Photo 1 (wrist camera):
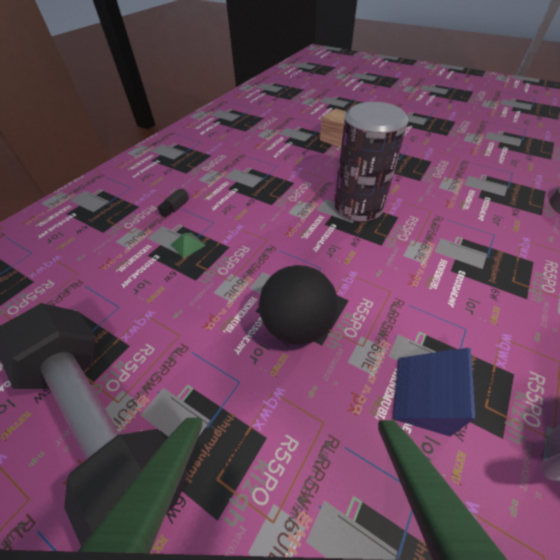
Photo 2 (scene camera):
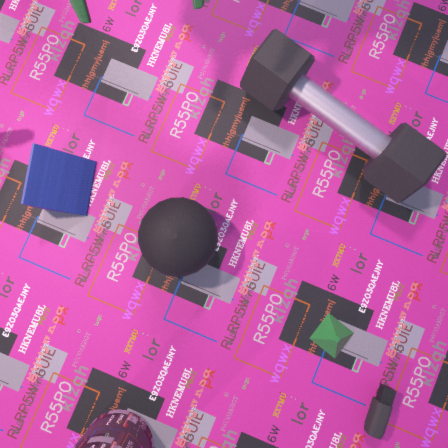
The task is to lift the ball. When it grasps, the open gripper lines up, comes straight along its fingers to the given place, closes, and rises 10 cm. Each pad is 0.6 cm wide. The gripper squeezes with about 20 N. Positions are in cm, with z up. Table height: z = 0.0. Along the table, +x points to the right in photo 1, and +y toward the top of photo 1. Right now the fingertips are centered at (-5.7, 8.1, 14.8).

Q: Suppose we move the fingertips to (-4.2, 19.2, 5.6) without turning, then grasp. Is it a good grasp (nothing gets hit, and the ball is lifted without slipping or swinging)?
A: No

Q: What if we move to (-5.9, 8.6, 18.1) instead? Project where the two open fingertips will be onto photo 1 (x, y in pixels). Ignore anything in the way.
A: (176, 372) and (390, 374)

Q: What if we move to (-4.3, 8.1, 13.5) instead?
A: (243, 433) and (406, 435)
